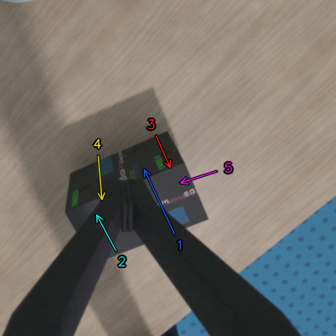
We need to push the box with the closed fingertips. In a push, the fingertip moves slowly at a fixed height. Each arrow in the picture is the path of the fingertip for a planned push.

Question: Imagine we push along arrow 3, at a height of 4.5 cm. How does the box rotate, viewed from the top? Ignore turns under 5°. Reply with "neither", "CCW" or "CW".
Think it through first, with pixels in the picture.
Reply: The push goes from (155, 135) to (170, 167).
In the picture, it goes mostly down.
The center of mass is at (132, 193). Projected to the push's height, it's at (133, 197).
The push's line passes right of the center of mass.
Pushing down, right of the center of mass, turns it clockwise.
Answer: CW
